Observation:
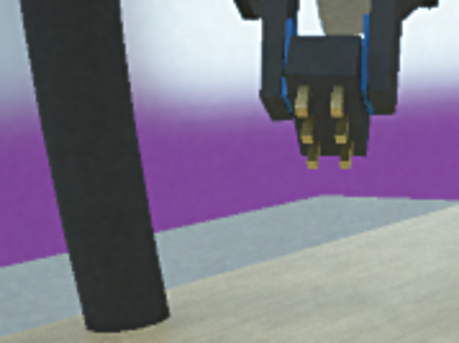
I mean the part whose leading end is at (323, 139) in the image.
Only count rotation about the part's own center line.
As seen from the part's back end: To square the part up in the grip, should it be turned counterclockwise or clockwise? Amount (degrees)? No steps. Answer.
6° clockwise
